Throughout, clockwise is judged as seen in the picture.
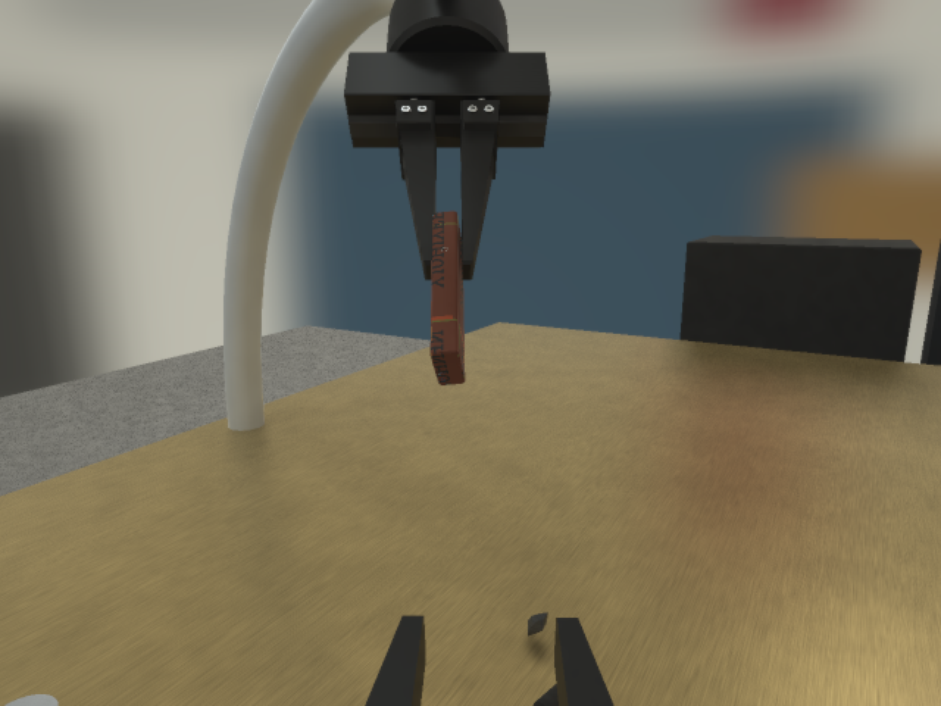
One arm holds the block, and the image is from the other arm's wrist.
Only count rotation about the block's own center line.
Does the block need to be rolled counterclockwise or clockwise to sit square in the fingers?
clockwise
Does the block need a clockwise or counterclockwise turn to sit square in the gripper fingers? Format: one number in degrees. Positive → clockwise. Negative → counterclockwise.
7
